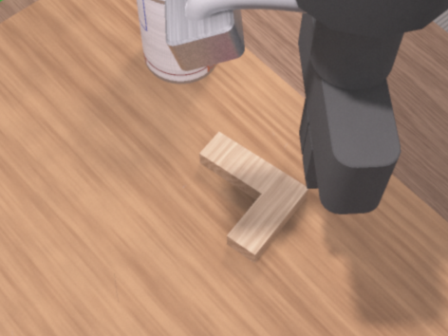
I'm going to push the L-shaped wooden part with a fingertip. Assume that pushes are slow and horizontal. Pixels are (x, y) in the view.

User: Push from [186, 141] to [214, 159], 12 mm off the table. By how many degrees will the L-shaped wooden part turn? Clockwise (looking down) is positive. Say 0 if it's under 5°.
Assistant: 0
